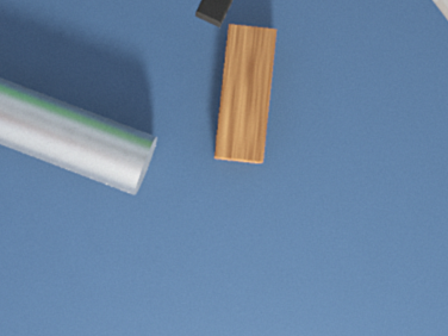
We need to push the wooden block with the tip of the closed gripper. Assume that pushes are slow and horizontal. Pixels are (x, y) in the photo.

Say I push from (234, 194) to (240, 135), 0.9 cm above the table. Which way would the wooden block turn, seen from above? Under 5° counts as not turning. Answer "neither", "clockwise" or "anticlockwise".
neither
